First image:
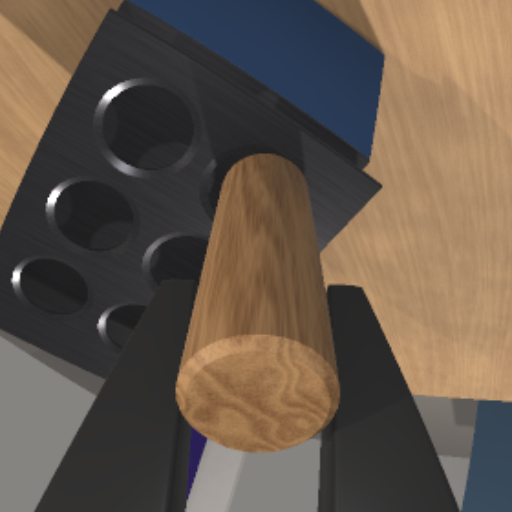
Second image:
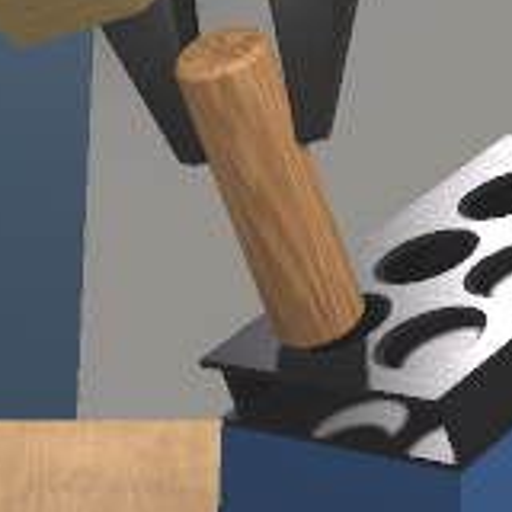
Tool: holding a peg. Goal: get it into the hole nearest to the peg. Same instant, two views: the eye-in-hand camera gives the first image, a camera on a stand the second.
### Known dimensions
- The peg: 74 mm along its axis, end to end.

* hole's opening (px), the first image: (251, 192)
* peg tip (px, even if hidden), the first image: (264, 192)
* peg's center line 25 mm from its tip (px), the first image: (263, 236)
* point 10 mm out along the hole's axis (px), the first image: (252, 213)
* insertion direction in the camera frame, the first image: [0.04, -0.62, 0.78]
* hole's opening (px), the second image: (337, 323)
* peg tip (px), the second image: (320, 322)
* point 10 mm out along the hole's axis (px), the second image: (323, 285)
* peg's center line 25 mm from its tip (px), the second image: (288, 233)
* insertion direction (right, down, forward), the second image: [0.30, 0.92, 0.27]
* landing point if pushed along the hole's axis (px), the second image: (322, 328)
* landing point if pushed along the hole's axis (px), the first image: (264, 190)

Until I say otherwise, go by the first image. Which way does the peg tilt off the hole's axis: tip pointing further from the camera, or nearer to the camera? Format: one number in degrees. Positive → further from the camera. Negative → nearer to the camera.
7.6

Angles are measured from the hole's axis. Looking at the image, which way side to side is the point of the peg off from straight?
Right

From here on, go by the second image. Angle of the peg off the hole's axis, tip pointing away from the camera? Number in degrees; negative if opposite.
7.9

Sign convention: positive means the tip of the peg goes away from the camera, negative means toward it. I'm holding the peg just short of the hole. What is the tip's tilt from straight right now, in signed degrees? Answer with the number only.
7.9
